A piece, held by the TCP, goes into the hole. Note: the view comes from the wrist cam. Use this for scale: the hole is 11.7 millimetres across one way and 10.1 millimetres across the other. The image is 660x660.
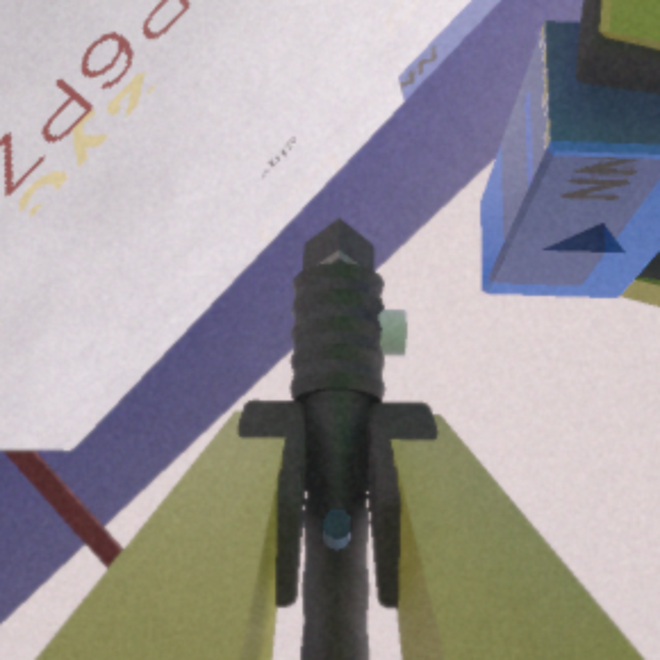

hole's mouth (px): [589, 242]
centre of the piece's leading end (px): [338, 234]
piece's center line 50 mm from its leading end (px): [335, 636]
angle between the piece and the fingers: 58°
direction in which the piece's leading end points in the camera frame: [0.01, -0.93, 0.37]
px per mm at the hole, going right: 7.7
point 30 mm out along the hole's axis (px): [602, 469]
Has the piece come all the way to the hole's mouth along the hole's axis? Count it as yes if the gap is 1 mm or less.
yes
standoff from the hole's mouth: 0.5 mm
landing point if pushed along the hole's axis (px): [339, 231]
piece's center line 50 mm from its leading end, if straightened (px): [324, 636]
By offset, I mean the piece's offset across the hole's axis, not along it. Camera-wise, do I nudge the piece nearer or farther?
farther
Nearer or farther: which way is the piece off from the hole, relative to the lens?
Nearer
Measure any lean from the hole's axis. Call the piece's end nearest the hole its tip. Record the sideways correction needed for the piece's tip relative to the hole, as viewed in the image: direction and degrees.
Right, 2°
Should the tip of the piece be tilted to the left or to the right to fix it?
The tip should be tilted to the right.
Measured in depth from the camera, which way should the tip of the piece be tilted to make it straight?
Toward the camera
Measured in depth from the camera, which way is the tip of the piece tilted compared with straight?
Away from the camera
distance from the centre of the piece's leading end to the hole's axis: 33.3 mm
